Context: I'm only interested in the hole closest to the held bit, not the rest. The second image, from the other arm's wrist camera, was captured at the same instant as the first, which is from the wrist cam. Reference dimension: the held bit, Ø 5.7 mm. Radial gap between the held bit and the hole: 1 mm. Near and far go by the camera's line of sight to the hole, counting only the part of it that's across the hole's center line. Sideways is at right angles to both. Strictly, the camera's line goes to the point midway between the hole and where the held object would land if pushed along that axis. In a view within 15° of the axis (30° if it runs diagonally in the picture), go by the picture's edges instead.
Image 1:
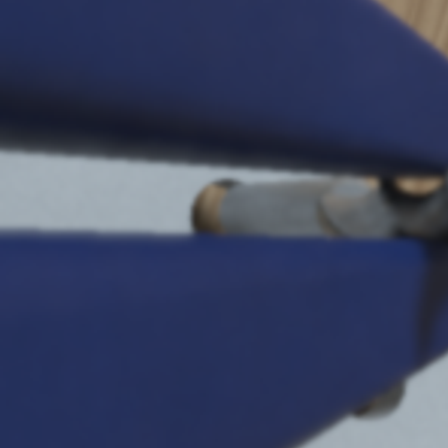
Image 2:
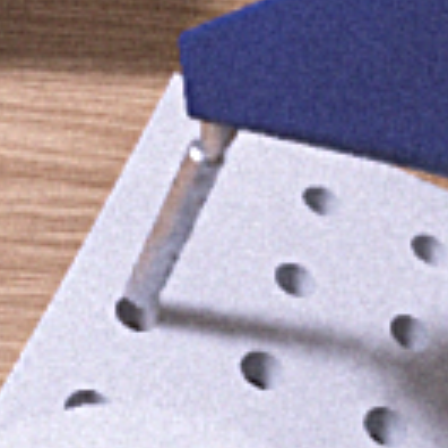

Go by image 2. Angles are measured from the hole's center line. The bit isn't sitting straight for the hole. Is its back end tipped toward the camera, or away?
Away
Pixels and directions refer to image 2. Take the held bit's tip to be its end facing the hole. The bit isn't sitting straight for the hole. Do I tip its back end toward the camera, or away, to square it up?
Toward
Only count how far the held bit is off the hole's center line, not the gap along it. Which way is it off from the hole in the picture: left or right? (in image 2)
Left
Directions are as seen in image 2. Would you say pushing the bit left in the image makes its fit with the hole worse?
Yes
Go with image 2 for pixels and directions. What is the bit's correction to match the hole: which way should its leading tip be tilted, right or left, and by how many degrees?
Right, 3 degrees
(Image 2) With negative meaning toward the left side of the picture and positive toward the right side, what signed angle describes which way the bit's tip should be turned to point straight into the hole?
+3°
